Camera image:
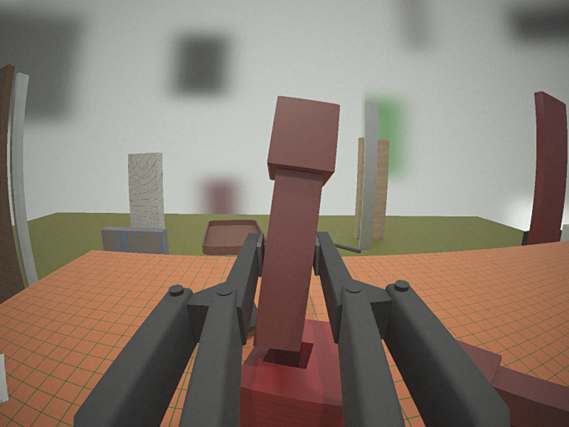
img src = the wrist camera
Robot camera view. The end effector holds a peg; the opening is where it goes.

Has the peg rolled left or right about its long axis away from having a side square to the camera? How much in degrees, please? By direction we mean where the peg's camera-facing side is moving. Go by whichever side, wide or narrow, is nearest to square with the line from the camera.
Right, 2°

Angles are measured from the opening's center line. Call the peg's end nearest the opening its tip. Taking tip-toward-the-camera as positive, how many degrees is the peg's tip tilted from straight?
16 degrees

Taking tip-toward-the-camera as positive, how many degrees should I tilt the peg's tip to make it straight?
-16 degrees

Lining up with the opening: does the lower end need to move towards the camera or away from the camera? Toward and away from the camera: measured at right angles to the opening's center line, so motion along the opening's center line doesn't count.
Away

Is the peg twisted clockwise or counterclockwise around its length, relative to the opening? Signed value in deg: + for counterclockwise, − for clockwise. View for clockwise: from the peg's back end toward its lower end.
+15

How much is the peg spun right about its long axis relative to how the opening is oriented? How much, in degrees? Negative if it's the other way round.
+15

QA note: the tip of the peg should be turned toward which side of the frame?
Right

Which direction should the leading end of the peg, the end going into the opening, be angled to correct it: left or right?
right

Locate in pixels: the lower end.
(276, 341)

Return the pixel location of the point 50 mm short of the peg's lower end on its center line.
(291, 235)

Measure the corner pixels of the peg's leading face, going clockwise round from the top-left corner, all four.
(256, 331), (297, 336), (299, 351), (252, 345)

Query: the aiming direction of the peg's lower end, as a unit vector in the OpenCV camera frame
[-0.13, 0.99, -0.11]

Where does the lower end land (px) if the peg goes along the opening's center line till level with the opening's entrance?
(276, 354)

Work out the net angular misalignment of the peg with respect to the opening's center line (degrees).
18°
